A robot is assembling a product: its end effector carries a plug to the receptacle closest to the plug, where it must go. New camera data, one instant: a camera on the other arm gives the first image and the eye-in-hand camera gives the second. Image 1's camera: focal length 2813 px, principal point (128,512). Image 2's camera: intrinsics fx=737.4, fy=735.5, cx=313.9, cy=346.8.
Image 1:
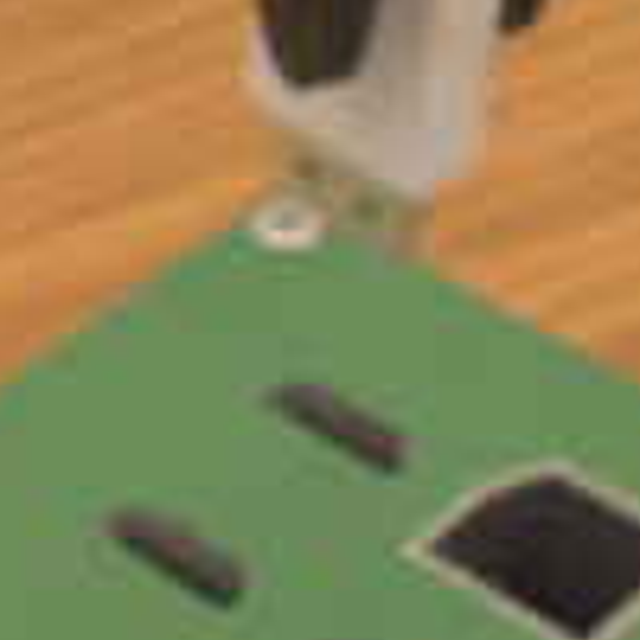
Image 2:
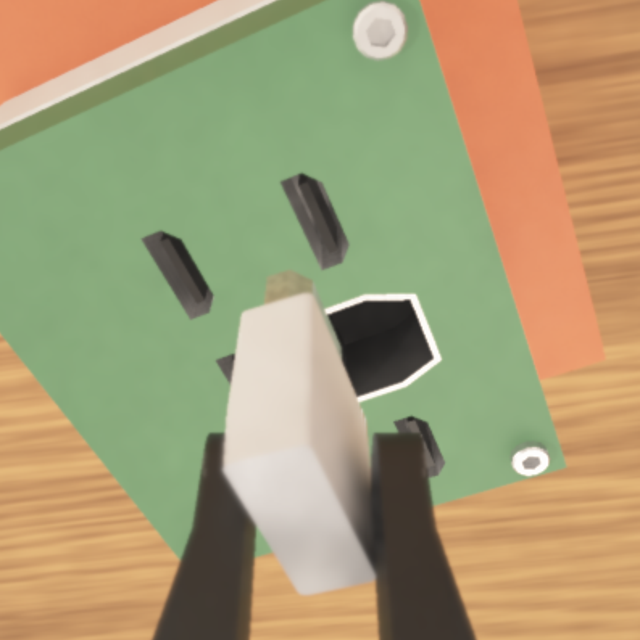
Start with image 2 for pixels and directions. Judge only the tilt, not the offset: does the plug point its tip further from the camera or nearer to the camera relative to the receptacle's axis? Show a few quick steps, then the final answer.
Tip at (308,319)
20 mm back along its center line: (306,443)
If it were straight, that would be at (307,435)
The difference has a component of 8.0 px further from the camera
At about 8.27 px/mm, that's 8.0 / 8.27 = 1.0 mm
Its rear end leans asin(1.0 / 20) = 3° that way, so its tip points nearer to the camera
Answer: nearer
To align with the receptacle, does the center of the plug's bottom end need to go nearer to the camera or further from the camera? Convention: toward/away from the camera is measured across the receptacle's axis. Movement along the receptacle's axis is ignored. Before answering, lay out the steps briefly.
Image 2: tip at (308,319), receptacle at (318,221)
Image 1: tip at (351,217), receptacle at (342,422)
Let g be the gap along the axis, d the offset away from image 2's camera, and s the offset to the right in image 2
s ≈ -1.3 mm
In image 2 it looks 11.0 mm out along the axis: 0.41 g + 0.91 d + 0.01 s = 11.0
In image 1 it looks 16.5 mm out along the axis: 0.74 g - 0.58 d + 0.34 s = 16.5
Solving: g = 23.9 mm, d = 1.3 mm
Answer: nearer
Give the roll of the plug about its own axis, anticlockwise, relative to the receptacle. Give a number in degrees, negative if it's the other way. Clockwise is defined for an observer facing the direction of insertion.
-3
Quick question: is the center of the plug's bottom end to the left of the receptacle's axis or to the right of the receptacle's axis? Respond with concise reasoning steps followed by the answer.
Tip at (308,319), receptacle at (318,221)
Gap along the axis ≈ 23.9 mm
Pushed straight in, it lands at (309,229)
Its miss has a component of 9.5 px to the left
Scale that way ≈ 7.15 px/mm
Offset = 9.5 / 7.15 = 1.3 mm
Answer: left
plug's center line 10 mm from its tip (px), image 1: (361,120)
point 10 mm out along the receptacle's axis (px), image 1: (349,335)
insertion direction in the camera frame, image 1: [0.00, 0.72, 0.70]
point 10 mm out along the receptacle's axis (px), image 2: (319,253)
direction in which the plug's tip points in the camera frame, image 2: [0.00, -0.60, 0.80]
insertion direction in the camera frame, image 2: [0.00, -0.56, 0.83]
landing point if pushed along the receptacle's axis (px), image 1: (336,436)
